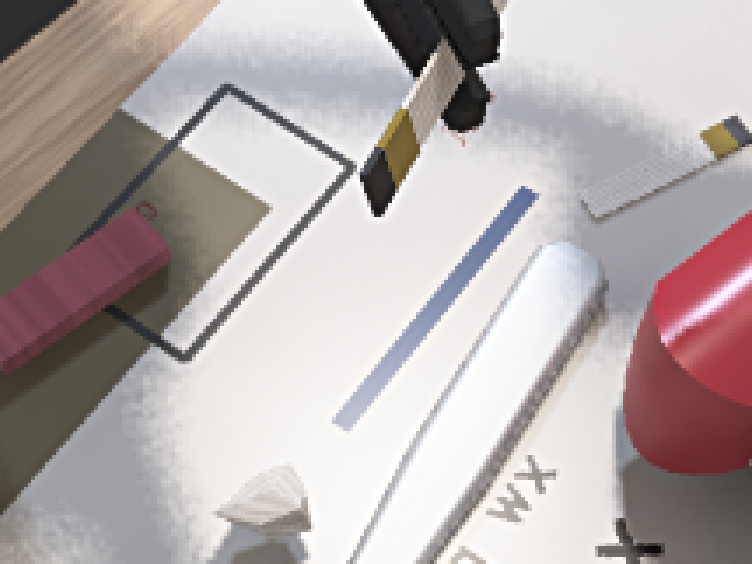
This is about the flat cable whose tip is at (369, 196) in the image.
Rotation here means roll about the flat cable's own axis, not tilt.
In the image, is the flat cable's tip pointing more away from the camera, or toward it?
toward

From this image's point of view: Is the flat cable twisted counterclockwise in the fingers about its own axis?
yes

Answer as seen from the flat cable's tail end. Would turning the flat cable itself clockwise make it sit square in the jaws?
no

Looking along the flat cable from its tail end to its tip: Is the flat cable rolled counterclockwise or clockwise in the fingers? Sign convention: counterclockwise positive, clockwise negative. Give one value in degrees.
-18.6
